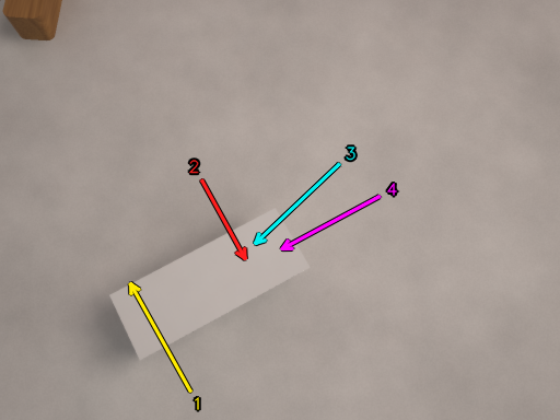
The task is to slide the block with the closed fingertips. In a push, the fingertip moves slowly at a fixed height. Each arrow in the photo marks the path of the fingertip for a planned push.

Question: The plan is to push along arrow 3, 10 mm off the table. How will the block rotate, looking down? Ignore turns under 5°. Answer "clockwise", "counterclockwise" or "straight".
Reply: straight
